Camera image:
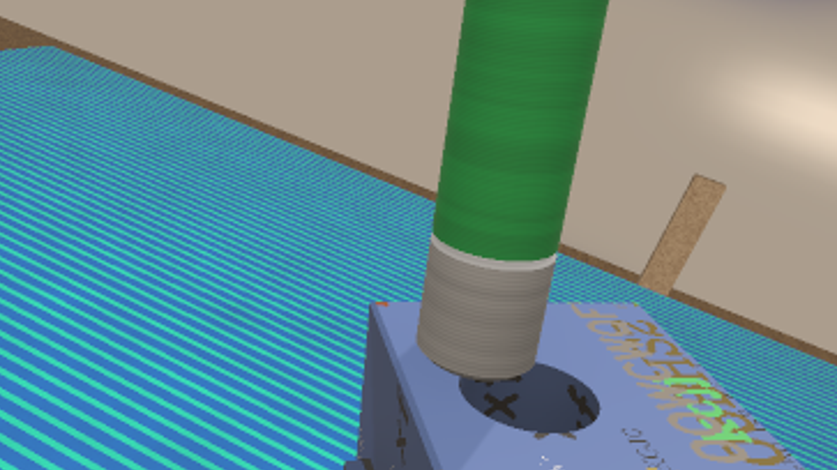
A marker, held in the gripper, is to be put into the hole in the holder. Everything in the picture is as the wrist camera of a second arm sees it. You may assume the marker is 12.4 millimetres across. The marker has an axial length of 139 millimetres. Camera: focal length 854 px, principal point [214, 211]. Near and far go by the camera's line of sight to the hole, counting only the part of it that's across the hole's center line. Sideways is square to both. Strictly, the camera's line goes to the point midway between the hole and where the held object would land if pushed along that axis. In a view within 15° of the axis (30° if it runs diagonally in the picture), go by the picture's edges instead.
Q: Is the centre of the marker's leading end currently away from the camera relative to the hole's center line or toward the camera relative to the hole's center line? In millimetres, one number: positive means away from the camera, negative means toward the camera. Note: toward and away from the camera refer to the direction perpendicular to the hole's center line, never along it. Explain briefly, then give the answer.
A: Leading end at [473, 355], hole at [527, 393]
Gap along the axis ≈ 0.3 mm
Pushed straight in, it lands at [473, 357]
Its miss has a component of 25.0 px away from the camera
Scale that way ≈ 4.84 px/mm
Offset = 25.0 / 4.84 = 5.2 mm
Answer: 5.2
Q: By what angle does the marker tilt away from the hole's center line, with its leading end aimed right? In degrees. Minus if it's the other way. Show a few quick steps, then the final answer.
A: Leading end at [473, 355]
30 mm back along its center line: [521, 79]
If it were straight, that would be at [511, 79]
The difference has a component of 10.1 px right
At about 11.12 px/mm, that's 10.1 / 11.12 = 0.9 mm
Its back end leans asin(0.9 / 30) = 2° that way, so its leading end points left
Answer: -2
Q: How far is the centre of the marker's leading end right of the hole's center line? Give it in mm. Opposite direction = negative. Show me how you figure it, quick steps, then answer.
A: Leading end at [473, 355], hole at [527, 393]
Gap along the axis ≈ 0.3 mm
Pushed straight in, it lands at [473, 357]
Its miss has a component of 59.6 px left
Scale that way ≈ 10.25 px/mm
Offset = 59.6 / 10.25 = 5.8 mm
Answer: -5.8
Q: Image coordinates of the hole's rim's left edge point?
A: [459, 379]
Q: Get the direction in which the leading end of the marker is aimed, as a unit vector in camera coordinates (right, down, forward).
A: [-0.04, 0.93, 0.36]
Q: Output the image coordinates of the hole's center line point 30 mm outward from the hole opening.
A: [576, 99]
